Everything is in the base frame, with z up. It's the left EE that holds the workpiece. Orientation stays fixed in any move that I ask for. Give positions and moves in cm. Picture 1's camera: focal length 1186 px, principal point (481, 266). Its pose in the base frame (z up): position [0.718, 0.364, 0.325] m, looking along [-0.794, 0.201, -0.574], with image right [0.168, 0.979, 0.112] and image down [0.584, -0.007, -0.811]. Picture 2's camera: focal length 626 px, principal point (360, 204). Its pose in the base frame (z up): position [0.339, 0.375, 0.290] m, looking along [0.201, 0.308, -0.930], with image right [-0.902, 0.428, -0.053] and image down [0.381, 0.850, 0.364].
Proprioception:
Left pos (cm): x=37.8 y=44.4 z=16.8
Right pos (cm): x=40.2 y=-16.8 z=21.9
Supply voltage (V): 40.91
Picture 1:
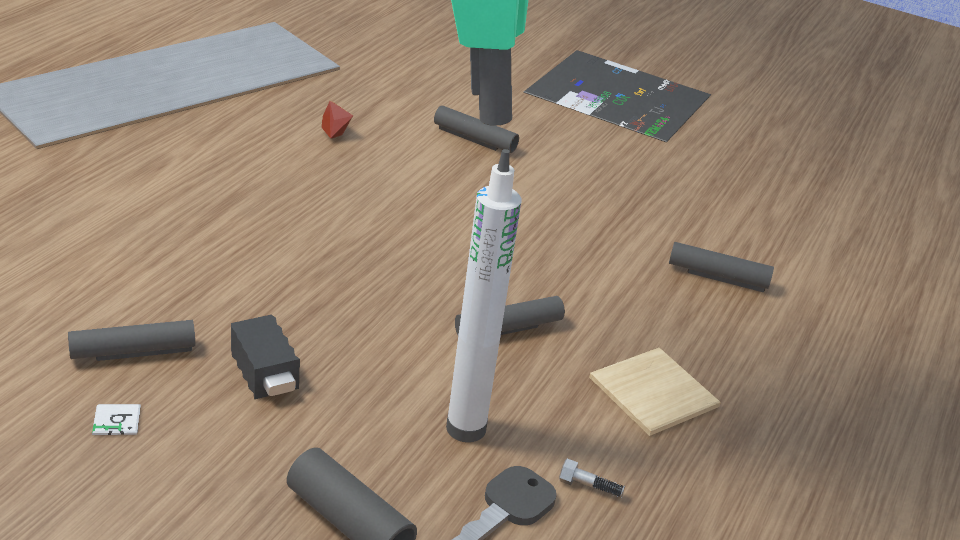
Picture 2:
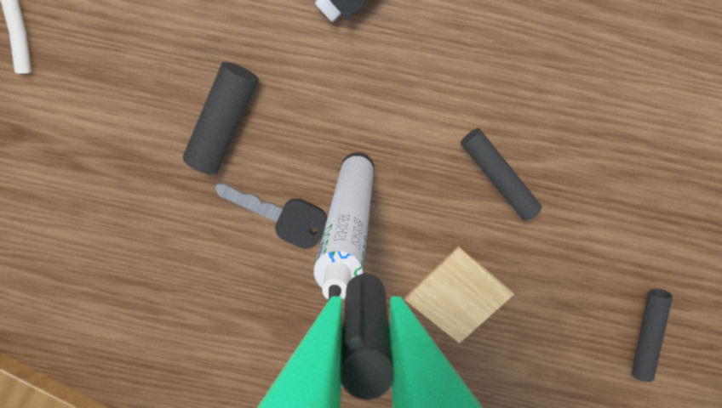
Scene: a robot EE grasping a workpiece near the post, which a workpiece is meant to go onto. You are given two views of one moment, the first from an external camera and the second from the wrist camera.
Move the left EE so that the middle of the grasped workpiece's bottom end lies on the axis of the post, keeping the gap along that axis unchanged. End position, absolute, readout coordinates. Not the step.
x=38.9 y=44.6 z=16.8
